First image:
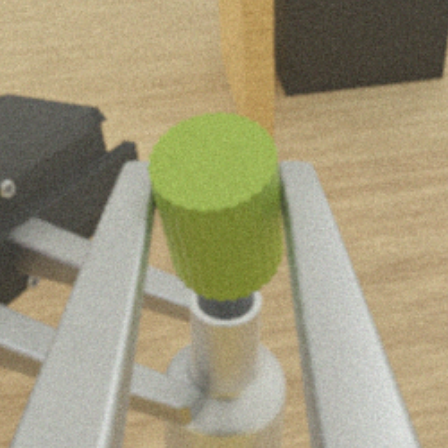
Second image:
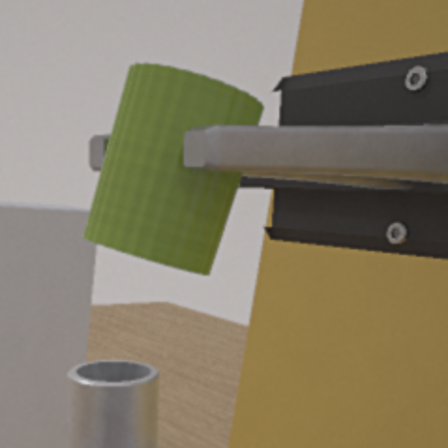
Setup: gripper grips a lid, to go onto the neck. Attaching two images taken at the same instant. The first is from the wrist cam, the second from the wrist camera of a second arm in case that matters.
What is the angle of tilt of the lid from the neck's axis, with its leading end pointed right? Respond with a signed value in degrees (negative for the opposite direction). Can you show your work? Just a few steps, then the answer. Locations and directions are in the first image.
Leading end at (227, 249)
20 mm back along its center line: (215, 176)
If it were straight, that would be at (228, 154)
The difference has a component of 12.9 px left
At about 6.2 px/mm, that's 12.9 / 6.2 = 2.1 mm
Its tail end leans asin(2.1 / 20) = 6° that way, so its leading end points right
Final answer: +6

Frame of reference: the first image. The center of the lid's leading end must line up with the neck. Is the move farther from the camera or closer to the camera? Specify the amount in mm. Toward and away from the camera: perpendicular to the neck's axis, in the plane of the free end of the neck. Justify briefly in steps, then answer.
The first image: leading end at (227, 249), neck at (225, 298)
The second image: leading end at (146, 256), neck at (113, 371)
Let g be the gap along the axis, d the offset away from the first image's camera, and s the offset to the right in the first image
s ≈ 0.2 mm
In the first image it looks 8.2 mm out along the axis: 0.71 g + 0.7 d = 8.2
In the second image it looks 17.4 mm out along the axis: 0.96 g - 0.14 d + 0.24 s = 17.4
Solving: g = 17.2 mm, d = -5.8 mm
Final answer: 5.8 mm farther

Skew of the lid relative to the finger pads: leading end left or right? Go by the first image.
Right

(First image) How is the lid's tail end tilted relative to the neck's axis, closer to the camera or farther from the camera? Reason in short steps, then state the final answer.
Leading end at (227, 249)
20 mm back along its center line: (215, 176)
If it were straight, that would be at (228, 154)
The difference has a component of 18.3 px closer to the camera
At about 3.44 px/mm, that's 18.3 / 3.44 = 5.3 mm
Its tail end leans asin(5.3 / 20) = 15° that way, so its leading end points farther from the camera
Final answer: Closer
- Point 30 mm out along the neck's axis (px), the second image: (113, 167)
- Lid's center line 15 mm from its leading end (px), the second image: (176, 155)
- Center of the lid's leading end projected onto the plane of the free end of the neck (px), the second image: (144, 365)
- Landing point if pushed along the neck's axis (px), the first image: (226, 320)

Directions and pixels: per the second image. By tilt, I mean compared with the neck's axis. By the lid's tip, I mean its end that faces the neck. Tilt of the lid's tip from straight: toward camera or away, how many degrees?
Toward, 3°

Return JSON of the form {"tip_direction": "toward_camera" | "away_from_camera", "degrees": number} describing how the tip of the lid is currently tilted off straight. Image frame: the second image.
{"tip_direction": "toward_camera", "degrees": 3}
